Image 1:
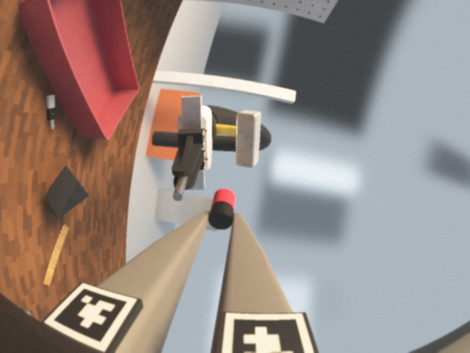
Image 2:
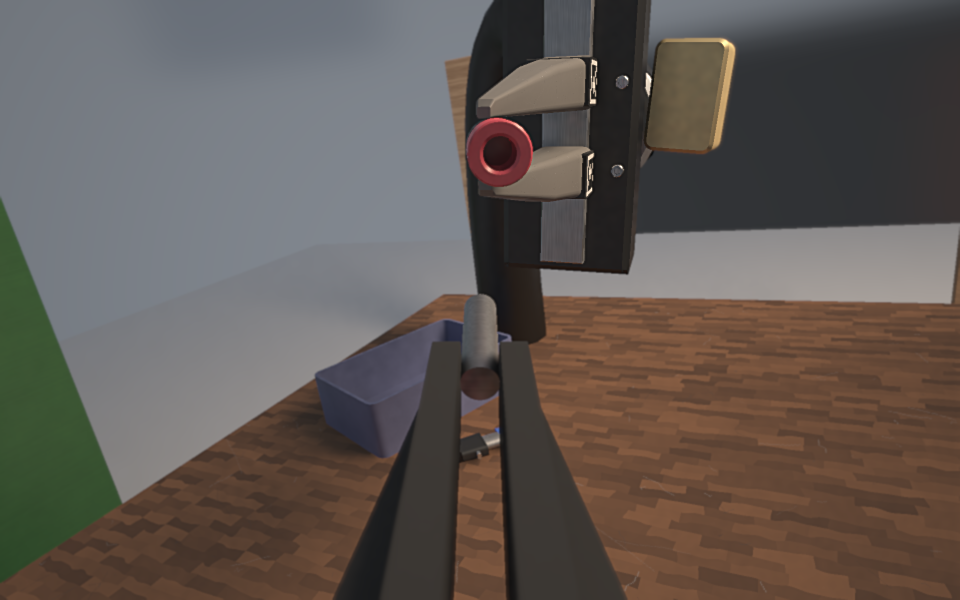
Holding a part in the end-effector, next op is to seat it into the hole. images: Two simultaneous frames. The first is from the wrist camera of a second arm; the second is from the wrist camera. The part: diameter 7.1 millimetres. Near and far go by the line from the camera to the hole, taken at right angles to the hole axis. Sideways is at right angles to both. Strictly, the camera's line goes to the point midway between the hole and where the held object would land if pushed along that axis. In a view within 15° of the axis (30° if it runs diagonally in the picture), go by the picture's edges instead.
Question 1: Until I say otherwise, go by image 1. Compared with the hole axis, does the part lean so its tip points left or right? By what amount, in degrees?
6° right

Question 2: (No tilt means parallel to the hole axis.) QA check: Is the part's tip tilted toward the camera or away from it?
The tip is tilted 4° toward the camera.

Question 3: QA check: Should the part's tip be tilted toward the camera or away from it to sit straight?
The tip should be tilted 4° away from the camera.

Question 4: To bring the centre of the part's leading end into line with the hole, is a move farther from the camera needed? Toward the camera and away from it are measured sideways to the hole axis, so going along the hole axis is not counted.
no

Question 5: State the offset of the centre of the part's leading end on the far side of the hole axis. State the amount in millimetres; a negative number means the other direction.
+15.4
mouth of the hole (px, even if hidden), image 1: [224, 197]
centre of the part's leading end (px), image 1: [177, 196]
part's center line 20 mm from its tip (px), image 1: [181, 182]
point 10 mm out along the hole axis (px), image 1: [226, 188]
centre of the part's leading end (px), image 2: [479, 308]
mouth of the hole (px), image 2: [500, 154]
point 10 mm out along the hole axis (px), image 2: [503, 158]
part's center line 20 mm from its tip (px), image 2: [479, 354]
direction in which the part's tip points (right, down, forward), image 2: [0.00, -0.43, 0.90]
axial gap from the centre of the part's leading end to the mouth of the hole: 3.8 mm
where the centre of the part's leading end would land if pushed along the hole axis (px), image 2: [479, 303]
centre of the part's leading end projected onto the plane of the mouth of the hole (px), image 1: [176, 200]
